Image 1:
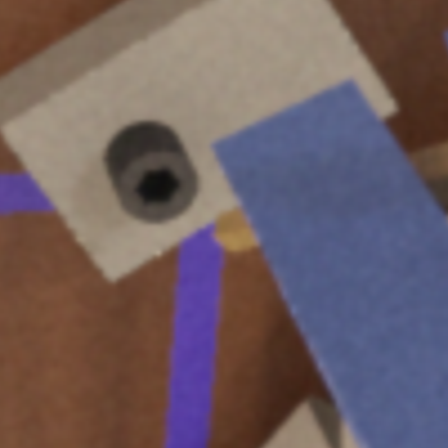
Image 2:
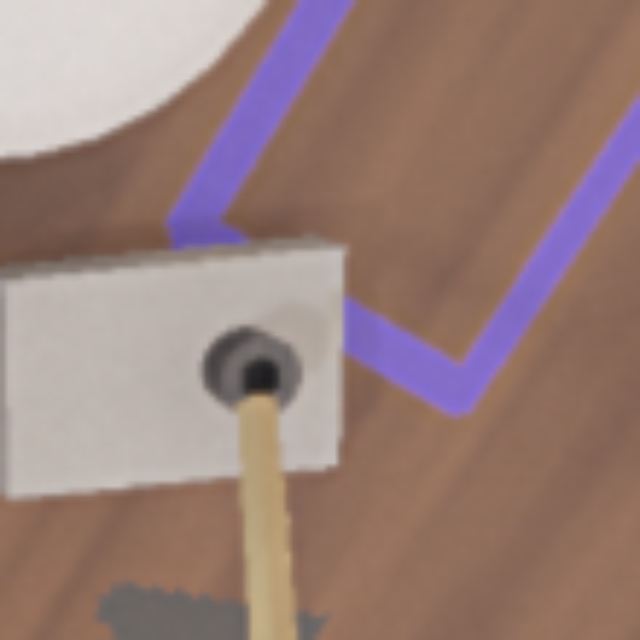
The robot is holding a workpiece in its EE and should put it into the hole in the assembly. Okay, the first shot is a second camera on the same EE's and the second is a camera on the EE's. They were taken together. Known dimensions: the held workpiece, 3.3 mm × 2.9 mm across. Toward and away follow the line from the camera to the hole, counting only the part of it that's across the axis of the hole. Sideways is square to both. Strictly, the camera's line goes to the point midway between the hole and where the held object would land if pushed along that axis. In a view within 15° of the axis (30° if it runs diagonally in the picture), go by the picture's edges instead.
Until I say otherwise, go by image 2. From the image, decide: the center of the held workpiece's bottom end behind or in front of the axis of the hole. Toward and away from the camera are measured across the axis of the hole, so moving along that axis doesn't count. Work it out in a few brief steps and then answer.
Image 2: tip at (257, 408), hole at (261, 378)
Image 1: tip at (233, 230), hole at (158, 187)
Let g be the gap along the axis, d the offset away from image 2's camera, and s the offset downward in image 2
s ≈ 2.1 mm
In image 2 it looks 0.9 mm out along the axis: 0.38 g + 0.92 d - 0.01 s = 0.9
In image 1 it looks 5.0 mm out along the axis: 0.55 g - 0.34 d - 0.76 s = 5.0
Solving: g = 10.0 mm, d = -3.1 mm
Answer: in front
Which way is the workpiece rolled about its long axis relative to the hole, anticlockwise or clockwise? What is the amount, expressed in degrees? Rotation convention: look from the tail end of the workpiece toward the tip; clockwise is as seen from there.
Can't tell exactly from this view: somewhere between 7 degrees clockwise and 22 degrees anticlockwise. I'd look again from closer, or from another side.
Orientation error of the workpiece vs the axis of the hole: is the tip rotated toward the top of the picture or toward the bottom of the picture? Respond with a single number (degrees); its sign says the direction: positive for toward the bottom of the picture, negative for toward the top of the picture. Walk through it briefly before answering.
Tip at (257, 408)
20 mm back along its center line: (271, 612)
If it were straight, that would be at (361, 468)
The difference has a component of 172.1 px toward the bottom of the picture
At about 15.48 px/mm, that's 172.1 / 15.48 = 11.1 mm
Its tail end leans asin(11.1 / 20) = 34° that way, so its tip points toward the top of the picture
Answer: -34
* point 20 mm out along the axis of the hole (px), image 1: (225, 331)
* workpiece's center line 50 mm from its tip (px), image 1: (381, 191)
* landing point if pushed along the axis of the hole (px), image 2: (213, 383)
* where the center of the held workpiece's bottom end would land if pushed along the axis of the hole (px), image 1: (199, 162)
